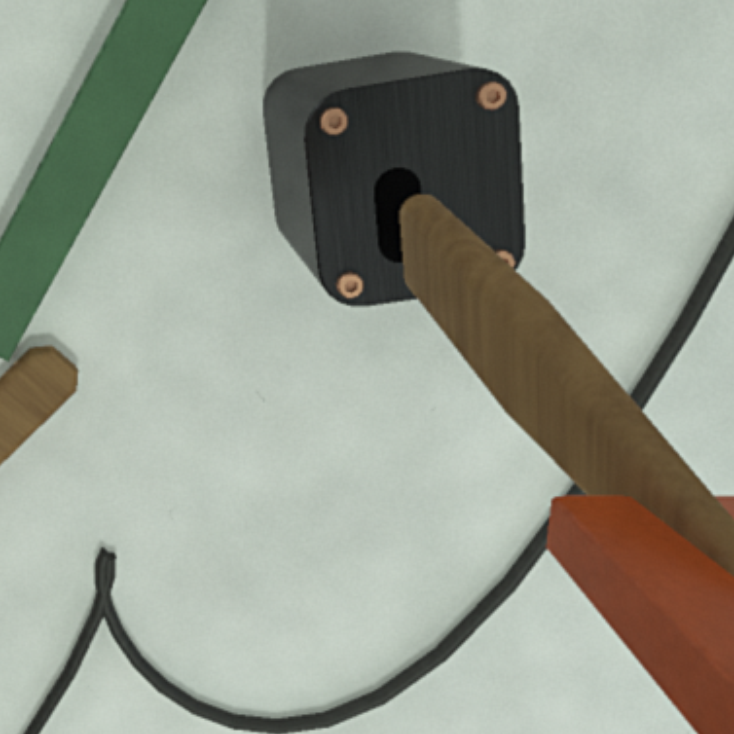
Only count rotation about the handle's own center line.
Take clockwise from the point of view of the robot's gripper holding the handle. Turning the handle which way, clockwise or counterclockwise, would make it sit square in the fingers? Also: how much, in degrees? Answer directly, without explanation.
Clockwise, 10.7°
